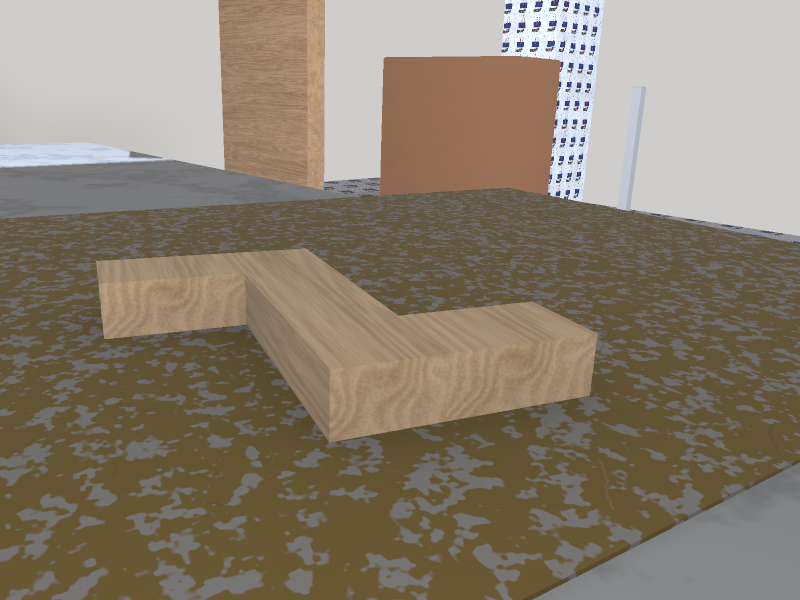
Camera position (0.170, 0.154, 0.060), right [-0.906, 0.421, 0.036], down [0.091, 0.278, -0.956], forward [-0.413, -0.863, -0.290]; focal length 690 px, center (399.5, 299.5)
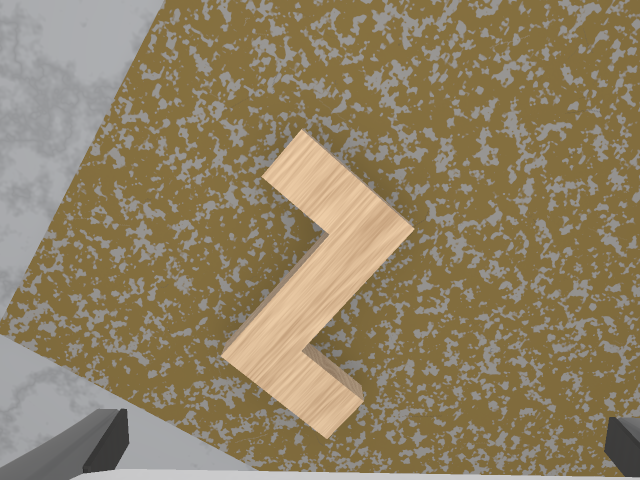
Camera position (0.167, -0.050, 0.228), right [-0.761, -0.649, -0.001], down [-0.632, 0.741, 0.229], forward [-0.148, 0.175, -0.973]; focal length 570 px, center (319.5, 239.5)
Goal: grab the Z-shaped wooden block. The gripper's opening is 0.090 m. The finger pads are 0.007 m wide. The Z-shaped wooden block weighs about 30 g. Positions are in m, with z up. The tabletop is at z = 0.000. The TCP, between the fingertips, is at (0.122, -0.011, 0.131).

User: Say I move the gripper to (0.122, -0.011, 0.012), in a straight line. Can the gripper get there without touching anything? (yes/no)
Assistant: yes
